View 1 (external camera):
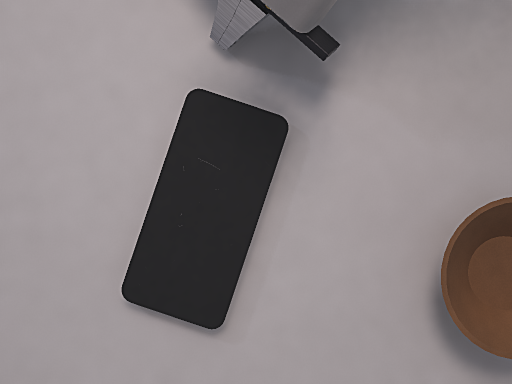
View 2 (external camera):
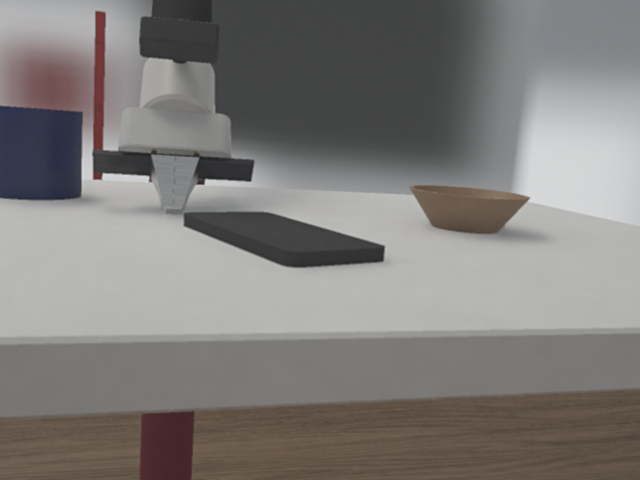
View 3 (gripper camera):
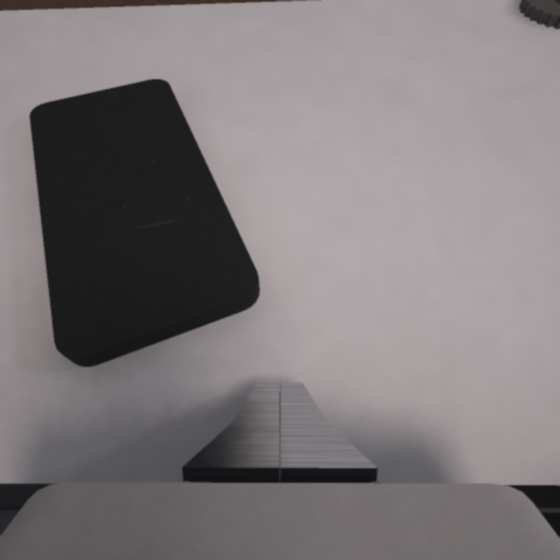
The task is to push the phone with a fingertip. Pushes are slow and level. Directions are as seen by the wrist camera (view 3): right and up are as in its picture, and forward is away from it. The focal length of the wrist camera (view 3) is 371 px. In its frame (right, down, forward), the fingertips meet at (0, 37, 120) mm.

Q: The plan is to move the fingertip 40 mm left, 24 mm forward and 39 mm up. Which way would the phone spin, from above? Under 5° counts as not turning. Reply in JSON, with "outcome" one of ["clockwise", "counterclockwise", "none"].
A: {"outcome": "none"}
